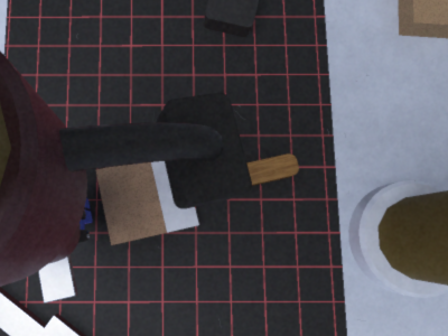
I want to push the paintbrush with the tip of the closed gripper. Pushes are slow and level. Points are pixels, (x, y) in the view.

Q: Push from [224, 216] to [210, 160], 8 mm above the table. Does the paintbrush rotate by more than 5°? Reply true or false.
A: true
